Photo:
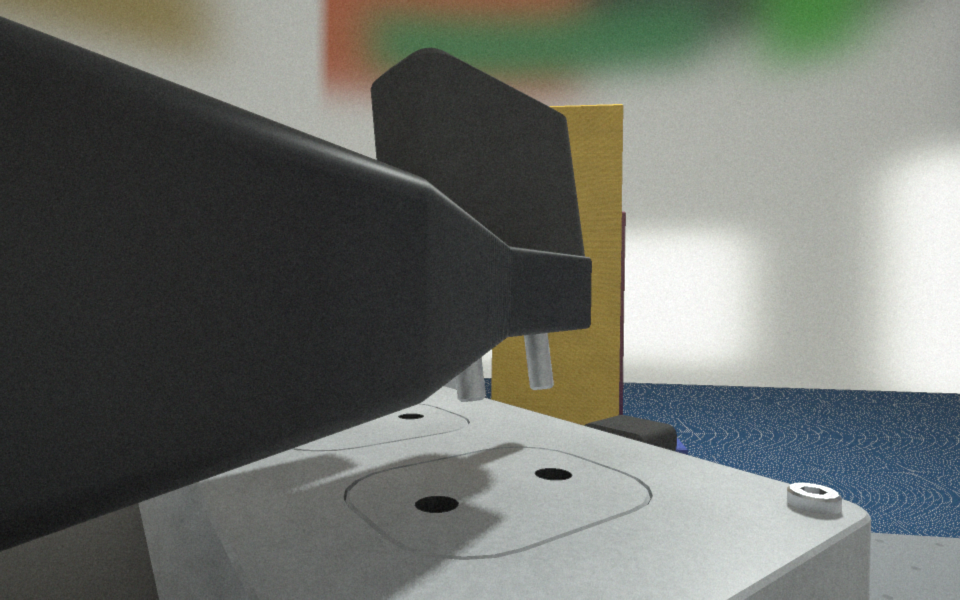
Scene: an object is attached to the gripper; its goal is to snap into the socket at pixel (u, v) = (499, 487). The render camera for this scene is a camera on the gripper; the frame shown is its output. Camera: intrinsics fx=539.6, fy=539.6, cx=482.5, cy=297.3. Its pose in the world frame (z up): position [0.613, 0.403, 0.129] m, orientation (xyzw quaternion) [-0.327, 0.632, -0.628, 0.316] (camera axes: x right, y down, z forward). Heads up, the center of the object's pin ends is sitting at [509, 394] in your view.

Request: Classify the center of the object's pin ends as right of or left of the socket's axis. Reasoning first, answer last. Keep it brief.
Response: Tip at [509, 394], socket at [499, 487]
Gap along the axis ≈ 8.2 mm
Pushed straight in, it lands at [509, 442]
Its miss has a component of 8.9 px right
Scale that way ≈ 6.7 px/mm
Offset = 8.9 / 6.7 = 1.3 mm
Answer: right

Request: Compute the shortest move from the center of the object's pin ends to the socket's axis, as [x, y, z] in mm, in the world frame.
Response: [-15.7, 14.2, 0.0]

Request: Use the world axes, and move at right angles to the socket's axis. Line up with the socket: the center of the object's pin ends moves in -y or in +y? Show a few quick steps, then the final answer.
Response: Move right ≈ -1.3 mm, along [-0.62, -0.78, 0.00]
Move away from the camera ≈ -21.2 mm, along [0.78, -0.62, 0.00]
y: -1.3 × -0.78 + -21.2 × -0.62 = 14.2 mm
Answer: +y

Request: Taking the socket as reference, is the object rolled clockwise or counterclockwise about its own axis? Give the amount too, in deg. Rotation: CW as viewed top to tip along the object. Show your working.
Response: Across its tip, its midline runs from [500, 394] to [519, 393]
Matched to the socket, that would run from [502, 394] to [517, 394]
So it's rolled about 13° counterclockwise
Answer: 13° counterclockwise

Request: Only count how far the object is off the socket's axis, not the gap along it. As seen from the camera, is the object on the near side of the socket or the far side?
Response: far

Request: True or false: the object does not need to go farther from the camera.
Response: True

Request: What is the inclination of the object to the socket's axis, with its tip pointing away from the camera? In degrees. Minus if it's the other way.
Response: -8

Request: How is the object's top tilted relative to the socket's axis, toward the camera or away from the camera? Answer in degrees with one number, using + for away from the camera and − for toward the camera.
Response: 8

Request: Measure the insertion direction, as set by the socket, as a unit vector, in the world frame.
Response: [0.00, 0.00, -1.00]

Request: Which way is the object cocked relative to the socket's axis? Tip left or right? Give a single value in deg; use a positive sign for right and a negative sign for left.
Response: 7

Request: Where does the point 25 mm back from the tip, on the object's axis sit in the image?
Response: [493, 250]

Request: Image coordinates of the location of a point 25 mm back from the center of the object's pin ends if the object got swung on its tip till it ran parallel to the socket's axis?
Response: [511, 246]
